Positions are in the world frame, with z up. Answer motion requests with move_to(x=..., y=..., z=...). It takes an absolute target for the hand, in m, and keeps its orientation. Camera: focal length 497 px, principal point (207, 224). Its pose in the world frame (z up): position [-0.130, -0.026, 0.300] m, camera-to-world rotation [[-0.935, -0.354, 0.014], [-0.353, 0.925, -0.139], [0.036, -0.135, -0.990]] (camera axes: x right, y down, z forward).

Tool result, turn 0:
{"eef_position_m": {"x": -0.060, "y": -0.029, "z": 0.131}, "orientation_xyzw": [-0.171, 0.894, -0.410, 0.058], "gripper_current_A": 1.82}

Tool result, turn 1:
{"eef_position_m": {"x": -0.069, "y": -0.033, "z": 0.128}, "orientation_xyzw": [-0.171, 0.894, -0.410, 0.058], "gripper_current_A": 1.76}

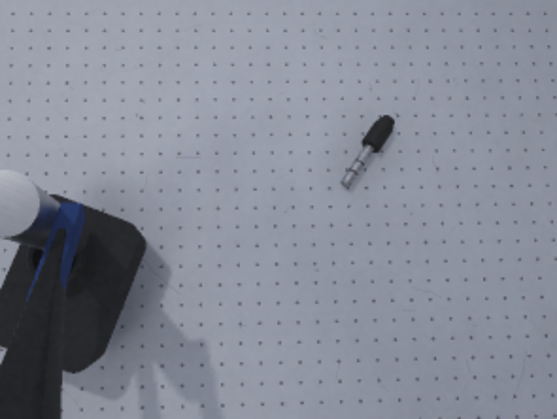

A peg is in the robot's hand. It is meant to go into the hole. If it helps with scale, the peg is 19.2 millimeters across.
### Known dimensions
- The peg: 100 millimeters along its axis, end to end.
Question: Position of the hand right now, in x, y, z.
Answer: {"x": -0.069, "y": -0.033, "z": 0.128}

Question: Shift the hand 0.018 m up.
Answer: move_to(x=-0.069, y=-0.033, z=0.146)
